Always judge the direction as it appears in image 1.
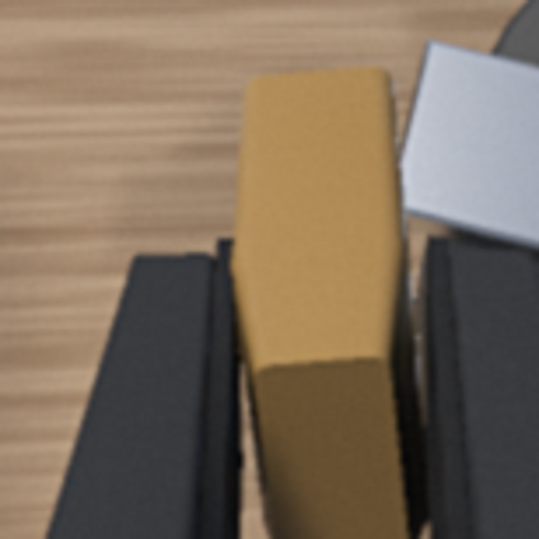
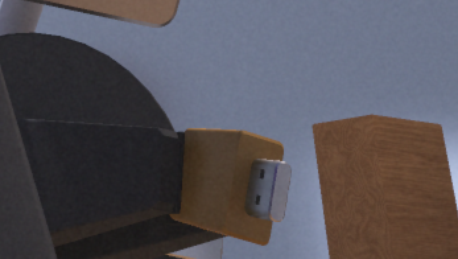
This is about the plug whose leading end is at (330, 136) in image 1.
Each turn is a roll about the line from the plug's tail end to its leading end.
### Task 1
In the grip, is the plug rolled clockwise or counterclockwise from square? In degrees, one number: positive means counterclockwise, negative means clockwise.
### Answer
5.1
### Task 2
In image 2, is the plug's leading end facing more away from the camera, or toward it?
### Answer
Toward
